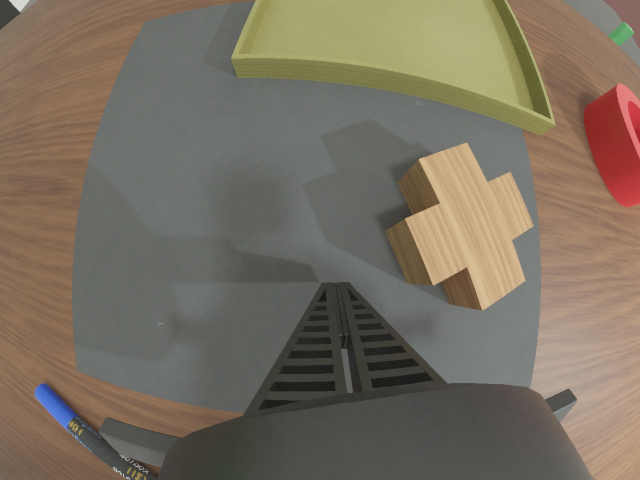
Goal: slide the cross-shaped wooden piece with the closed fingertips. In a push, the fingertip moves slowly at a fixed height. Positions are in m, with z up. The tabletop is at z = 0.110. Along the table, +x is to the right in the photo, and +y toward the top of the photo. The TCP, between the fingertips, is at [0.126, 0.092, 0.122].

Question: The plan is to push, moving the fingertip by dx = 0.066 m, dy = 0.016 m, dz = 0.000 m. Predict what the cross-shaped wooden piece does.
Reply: It slides, and turns counterclockwise by about 35° (seen from above).

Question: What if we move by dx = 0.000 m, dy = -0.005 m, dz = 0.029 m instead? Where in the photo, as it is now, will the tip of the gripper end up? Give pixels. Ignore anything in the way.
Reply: [341, 306]
